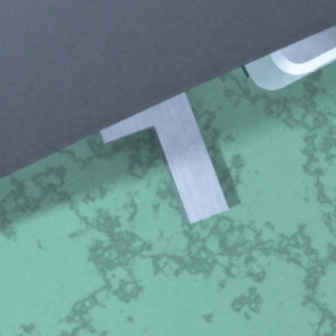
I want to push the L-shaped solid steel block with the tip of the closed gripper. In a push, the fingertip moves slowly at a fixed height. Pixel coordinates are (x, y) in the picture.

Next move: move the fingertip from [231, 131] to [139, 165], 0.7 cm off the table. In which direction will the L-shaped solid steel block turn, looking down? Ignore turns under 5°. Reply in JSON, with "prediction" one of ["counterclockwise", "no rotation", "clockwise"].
{"prediction": "clockwise"}

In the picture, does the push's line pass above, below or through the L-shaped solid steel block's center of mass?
Below it
